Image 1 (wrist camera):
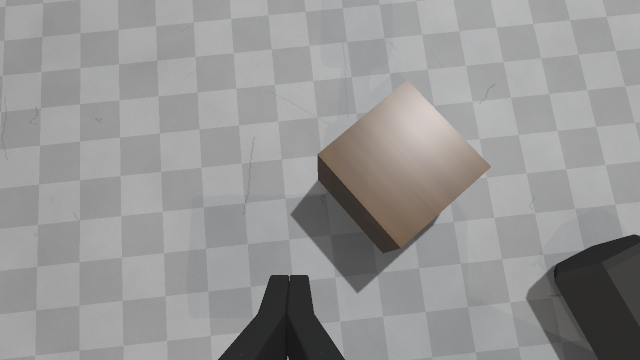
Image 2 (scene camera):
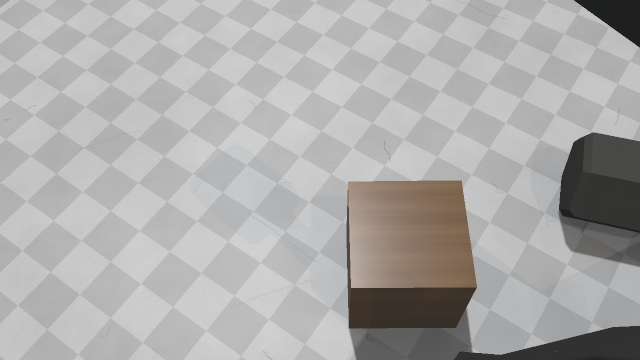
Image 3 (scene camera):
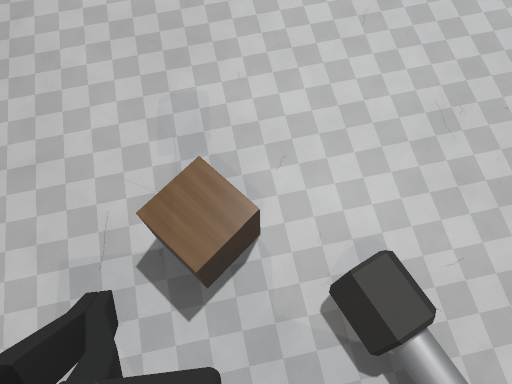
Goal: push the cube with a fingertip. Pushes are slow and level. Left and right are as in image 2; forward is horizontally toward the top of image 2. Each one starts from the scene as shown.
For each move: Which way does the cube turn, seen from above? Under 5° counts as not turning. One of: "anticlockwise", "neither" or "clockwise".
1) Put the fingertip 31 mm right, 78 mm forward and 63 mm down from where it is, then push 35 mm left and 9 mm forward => anticlockwise
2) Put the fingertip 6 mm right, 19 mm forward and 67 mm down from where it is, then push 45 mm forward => anticlockwise
